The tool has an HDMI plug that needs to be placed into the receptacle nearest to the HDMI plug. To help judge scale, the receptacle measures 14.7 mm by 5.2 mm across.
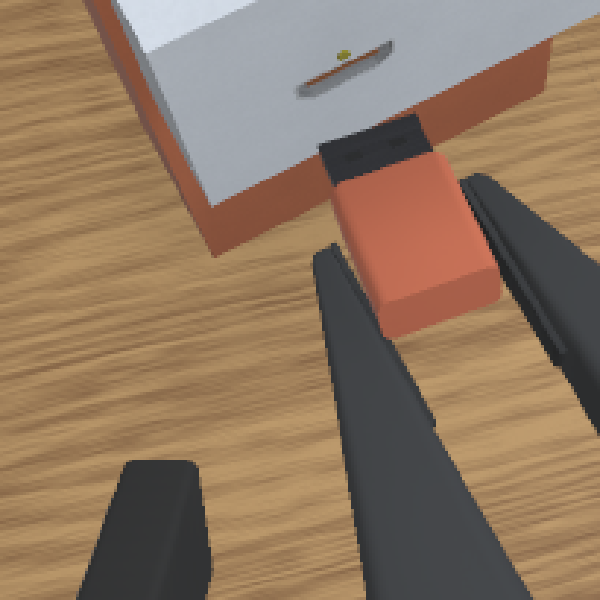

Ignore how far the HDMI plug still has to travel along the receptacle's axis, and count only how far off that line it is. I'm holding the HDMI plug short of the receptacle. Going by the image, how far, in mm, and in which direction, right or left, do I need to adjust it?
1.9 mm, right

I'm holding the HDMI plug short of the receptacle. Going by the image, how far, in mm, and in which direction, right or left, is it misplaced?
1.9 mm, left

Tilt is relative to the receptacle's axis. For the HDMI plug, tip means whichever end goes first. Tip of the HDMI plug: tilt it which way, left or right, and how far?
5° to the left

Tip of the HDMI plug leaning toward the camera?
No

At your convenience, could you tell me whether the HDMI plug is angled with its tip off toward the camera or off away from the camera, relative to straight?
Away
